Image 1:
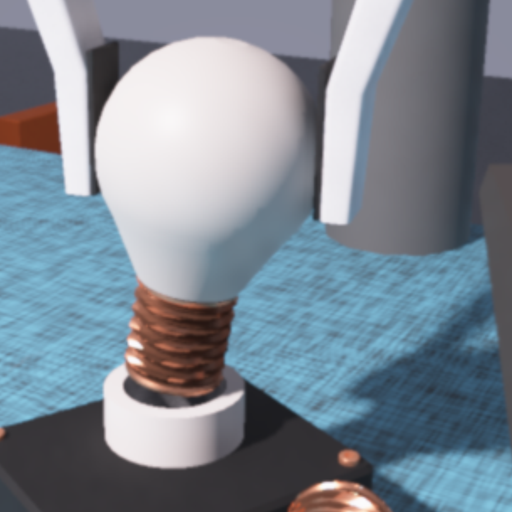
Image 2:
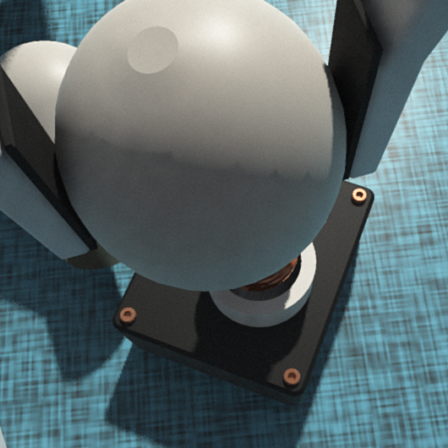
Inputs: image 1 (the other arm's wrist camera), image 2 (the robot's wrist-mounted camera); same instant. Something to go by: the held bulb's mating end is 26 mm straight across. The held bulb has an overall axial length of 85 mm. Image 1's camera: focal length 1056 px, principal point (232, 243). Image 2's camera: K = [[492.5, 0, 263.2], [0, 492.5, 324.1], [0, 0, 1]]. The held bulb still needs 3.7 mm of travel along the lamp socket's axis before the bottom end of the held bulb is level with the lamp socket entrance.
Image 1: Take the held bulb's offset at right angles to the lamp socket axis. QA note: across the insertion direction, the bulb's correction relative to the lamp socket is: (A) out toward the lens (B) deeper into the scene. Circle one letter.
B
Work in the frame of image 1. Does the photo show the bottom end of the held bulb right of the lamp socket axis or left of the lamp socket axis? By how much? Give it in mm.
0 mm
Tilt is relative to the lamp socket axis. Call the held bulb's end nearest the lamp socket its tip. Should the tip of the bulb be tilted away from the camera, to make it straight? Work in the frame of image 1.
No
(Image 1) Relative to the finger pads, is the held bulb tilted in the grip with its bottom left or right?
left
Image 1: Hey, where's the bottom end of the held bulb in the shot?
(172, 372)
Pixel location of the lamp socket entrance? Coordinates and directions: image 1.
(174, 384)
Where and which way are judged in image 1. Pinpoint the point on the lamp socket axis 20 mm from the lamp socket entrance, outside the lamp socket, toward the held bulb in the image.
(174, 311)
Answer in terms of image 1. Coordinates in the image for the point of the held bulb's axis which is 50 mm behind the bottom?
(205, 187)
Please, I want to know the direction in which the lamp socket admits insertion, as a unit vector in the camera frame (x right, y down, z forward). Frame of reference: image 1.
[-0.01, 0.94, 0.33]
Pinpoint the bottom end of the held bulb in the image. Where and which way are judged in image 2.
(258, 253)
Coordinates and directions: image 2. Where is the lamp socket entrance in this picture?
(258, 260)
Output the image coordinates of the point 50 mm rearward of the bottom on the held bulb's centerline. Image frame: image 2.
(216, 172)
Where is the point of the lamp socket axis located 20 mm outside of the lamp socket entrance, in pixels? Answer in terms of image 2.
(256, 231)
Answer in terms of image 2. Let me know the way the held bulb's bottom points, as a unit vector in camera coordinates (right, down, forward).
[0.17, 0.20, 0.97]
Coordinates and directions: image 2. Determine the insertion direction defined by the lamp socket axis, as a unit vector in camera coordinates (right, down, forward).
[0.02, 0.27, 0.96]
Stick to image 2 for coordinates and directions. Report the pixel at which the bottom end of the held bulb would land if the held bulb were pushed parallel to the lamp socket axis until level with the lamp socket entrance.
(258, 257)
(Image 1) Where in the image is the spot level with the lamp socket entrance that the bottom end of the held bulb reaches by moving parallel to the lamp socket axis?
(172, 385)
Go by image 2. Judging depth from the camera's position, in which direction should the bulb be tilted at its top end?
Away from the camera's position
